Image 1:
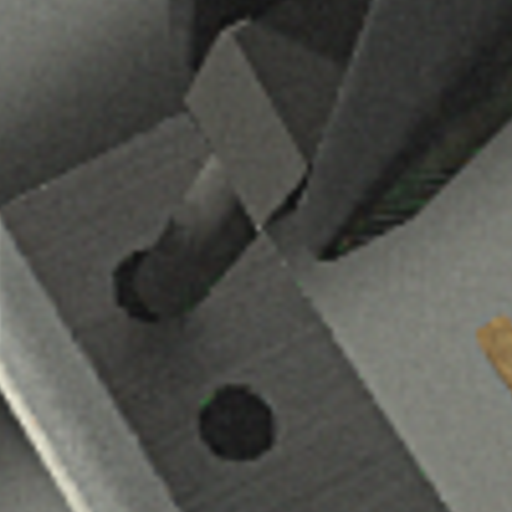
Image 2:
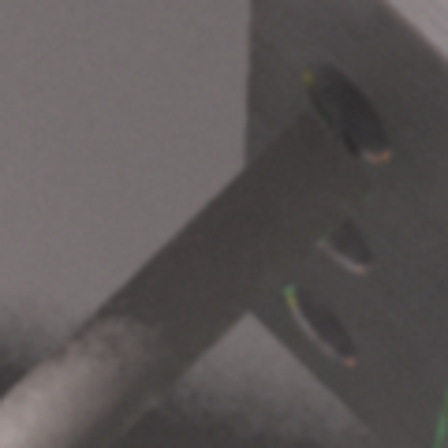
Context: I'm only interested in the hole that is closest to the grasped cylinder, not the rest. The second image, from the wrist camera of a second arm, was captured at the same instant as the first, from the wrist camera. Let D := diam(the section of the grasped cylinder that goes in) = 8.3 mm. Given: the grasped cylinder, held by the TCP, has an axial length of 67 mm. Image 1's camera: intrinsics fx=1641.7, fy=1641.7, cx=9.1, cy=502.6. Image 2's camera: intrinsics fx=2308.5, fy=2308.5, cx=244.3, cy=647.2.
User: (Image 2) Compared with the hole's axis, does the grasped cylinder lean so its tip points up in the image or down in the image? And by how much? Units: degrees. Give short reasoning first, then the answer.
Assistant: Tip at x=336, y=153
30 mm back along its center line: x=59, y=419
If it were straight, that would be at x=50, y=396
The difference has a component of 24.8 px down in the image
At about 13.16 px/mm, that's 24.8 / 13.16 = 1.9 mm
Its tail end leans asin(1.9 / 30) = 4° that way, so its tip points up in the image
Final answer: up, 4°
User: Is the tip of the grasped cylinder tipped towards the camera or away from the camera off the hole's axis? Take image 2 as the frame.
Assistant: towards
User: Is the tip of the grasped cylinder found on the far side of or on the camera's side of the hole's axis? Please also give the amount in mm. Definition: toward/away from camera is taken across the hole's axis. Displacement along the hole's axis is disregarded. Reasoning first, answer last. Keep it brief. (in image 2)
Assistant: Image 2: tip at x=336, y=153, hole at x=346, y=112
Image 1: tip at x=170, y=282, hole at x=151, y=286
Let g be the gap along the axis, d the offset away from image 2's camera, and s the offset downward in image 2
s ≈ 1.9 mm
In image 2 it looks 2.6 mm out along the axis: 0.92 g + 0.38 d = 2.6
In image 1 it looks 0.8 mm out along the axis: 0.41 g - 0.85 d + 0.34 s = 0.8
Solving: g = 2.4 mm, d = 1.0 mm
Final answer: far side, 1.0 mm
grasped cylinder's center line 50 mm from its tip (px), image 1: x=278, y=139
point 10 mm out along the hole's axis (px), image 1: x=158, y=250
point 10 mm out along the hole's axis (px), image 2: x=253, y=191
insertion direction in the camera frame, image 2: [0.73, -0.65, 0.21]
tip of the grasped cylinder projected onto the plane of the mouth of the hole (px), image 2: x=358, y=135
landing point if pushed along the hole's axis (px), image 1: x=168, y=291
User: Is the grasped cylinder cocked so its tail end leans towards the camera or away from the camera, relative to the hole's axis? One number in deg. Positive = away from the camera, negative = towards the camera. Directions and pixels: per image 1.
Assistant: -8
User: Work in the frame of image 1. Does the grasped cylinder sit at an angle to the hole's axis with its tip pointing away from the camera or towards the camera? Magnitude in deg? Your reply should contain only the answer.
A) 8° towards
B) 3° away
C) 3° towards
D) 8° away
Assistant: D
